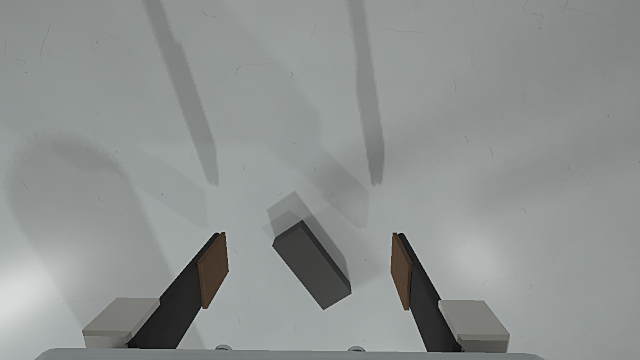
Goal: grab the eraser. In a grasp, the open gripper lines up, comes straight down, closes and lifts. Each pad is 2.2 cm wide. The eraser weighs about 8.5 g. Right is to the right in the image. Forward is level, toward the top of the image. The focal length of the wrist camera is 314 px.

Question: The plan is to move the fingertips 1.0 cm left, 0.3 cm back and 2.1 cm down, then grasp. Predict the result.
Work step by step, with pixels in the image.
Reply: Open fingertips: (222, 240) and (366, 240)
Their height above the table: 0.3 cm
Way in: clear.
The fingers overlap it by 0.8 cm from their tips.
Width at the pads: 3.1 cm
Once gripped, the pads press on it head-on.
Weight: about 8.5 g
Center of mass: (312, 265), 1.6 cm horizontally from the middle of where it's gripped
The pads can hold that.
Answer: It's held firmly, and lifts cleanly.

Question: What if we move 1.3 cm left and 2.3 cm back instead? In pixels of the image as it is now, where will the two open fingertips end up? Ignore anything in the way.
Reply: (205, 290) and (363, 291)

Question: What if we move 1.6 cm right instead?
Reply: (259, 253) and (423, 253)
